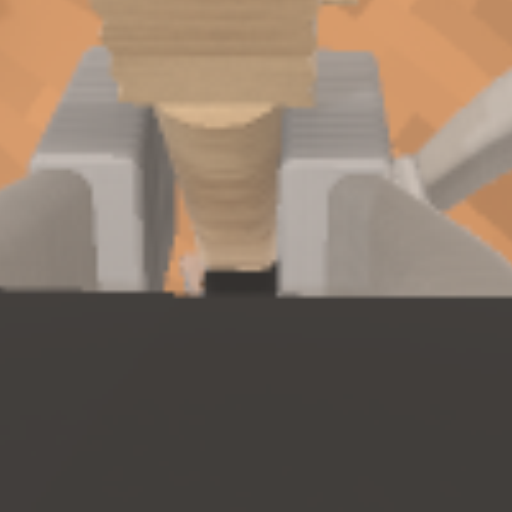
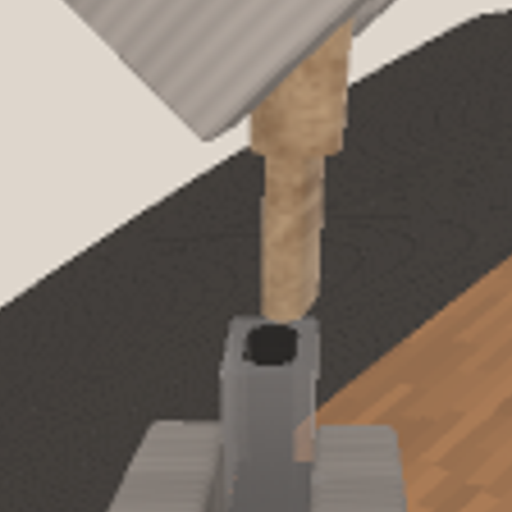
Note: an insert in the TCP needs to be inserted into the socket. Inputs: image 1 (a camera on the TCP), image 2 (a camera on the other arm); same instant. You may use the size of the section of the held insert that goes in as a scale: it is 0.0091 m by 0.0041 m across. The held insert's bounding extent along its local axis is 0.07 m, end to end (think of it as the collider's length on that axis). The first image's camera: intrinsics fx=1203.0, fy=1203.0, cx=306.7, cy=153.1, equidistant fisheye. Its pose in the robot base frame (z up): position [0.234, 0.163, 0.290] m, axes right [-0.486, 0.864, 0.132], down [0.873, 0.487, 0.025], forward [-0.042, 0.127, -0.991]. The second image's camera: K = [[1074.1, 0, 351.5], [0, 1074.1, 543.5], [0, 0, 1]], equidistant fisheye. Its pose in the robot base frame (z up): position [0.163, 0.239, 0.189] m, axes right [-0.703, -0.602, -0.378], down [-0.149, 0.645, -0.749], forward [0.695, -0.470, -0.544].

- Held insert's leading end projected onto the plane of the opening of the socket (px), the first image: [239, 264]
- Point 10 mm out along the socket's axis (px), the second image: [270, 249]
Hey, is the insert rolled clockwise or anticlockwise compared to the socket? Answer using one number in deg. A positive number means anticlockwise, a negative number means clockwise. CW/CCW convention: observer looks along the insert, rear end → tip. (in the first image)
-14
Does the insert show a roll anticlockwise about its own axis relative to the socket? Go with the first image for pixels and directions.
No
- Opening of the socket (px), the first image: [243, 279]
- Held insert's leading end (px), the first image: [237, 254]
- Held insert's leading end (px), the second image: [290, 305]
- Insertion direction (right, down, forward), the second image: [-0.03, 0.82, 0.57]
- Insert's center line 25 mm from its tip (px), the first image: [228, 172]
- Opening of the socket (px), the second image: [271, 344]
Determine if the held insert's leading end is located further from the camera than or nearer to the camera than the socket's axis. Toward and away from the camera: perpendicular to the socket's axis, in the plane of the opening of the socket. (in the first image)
Further
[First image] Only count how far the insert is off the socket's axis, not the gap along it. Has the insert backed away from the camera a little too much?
Yes
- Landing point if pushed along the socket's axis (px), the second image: [290, 344]
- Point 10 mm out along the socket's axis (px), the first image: [240, 254]
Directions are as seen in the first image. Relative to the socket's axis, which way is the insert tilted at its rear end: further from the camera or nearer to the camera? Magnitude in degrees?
Further, 1°
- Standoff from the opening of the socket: 4.2 mm
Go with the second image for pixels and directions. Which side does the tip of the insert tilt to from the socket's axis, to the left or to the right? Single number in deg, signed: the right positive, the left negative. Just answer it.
-1
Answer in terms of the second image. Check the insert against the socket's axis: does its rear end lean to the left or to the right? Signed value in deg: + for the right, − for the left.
1
